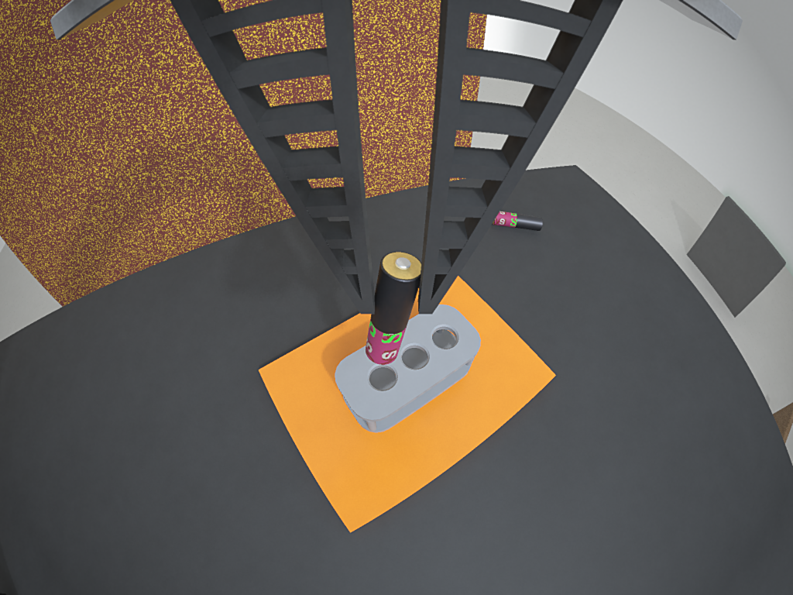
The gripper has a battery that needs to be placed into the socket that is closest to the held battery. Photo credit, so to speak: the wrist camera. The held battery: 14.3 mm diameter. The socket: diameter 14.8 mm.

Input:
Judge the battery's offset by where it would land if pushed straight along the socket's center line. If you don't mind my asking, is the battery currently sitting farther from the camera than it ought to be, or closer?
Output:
closer
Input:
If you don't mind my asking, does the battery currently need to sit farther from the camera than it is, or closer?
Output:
farther
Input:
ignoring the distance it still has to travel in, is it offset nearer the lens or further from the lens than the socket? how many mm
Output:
nearer the lens, 3.3 mm
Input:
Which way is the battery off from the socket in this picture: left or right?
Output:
right
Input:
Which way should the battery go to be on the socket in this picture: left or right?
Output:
left
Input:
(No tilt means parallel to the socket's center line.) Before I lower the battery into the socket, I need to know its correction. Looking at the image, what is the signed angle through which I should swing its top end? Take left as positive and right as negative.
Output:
10.5°
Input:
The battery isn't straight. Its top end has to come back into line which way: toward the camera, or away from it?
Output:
toward
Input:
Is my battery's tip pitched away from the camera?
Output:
No.
